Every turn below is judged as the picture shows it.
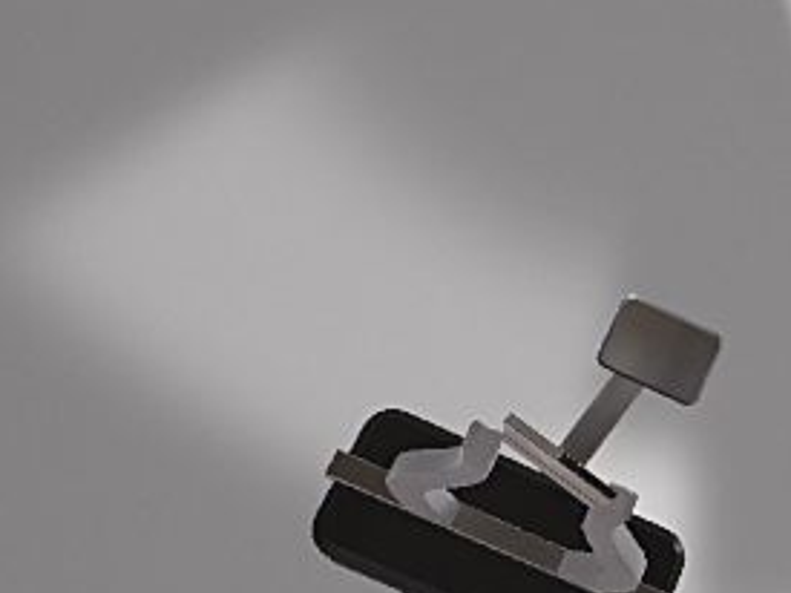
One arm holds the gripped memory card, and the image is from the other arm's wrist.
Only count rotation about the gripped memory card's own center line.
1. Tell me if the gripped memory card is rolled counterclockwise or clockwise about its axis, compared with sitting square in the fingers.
Clockwise
